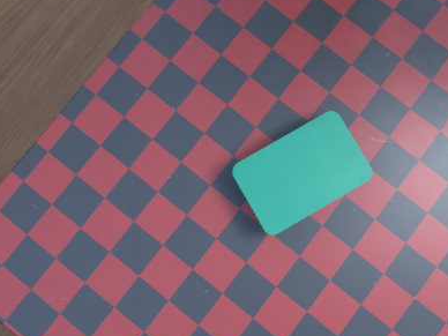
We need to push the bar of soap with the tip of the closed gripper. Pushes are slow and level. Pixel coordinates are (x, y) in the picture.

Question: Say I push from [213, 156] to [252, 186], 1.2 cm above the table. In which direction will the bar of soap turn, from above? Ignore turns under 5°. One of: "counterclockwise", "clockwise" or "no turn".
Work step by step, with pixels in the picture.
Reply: In the picture, it goes mostly right.
The center of mass is at [300, 172].
The push's line passes below the center of mass.
Pushing right, below the center of mass, turns it counterclockwise.
Answer: counterclockwise
